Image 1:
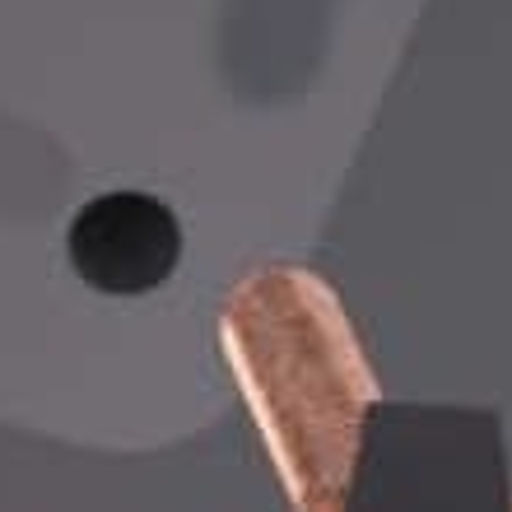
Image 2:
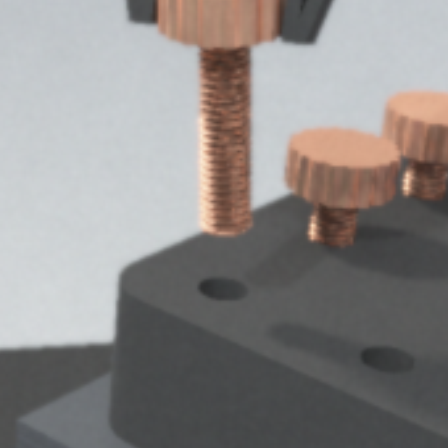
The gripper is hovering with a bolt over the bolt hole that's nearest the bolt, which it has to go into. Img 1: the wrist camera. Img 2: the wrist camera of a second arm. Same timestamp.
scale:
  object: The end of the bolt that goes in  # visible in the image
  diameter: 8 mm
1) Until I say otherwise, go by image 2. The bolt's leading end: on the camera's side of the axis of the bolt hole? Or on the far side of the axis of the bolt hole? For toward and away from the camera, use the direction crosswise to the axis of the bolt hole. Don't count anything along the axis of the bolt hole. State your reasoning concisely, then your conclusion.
Image 2: tip at [226, 226], bolt hole at [223, 289]
Image 1: tip at [276, 315], bolt hole at [125, 244]
Let g be the gap along the axis, d the offset away from image 2's camera, and s the offset to the right in image 2
s ≈ -0.6 mm
In image 2 it looks 9.6 mm out along the axis: 0.9 g + 0.44 d = 9.6
In image 1 it looks 8.3 mm across the axis (right is positive): -1.0 d + 0.03 s = 8.3
Solving: g = 14.7 mm, d = -8.3 mm
Answer: camera's side
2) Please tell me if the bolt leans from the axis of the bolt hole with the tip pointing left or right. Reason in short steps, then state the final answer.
Tip at [226, 226]
30 mm back along its center line: [225, 36]
If it were straight, that would be at [246, 34]
The difference has a component of 21.3 px left
At about 7.01 px/mm, that's 21.3 / 7.01 = 3.0 mm
Its tail end leans asin(3.0 / 30) = 6° that way, so its tip points right
Answer: right
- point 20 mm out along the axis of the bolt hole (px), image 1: [166, 375]
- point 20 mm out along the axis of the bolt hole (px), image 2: [235, 174]
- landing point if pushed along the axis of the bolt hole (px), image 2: [216, 312]
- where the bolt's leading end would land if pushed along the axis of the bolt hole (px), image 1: [239, 223]
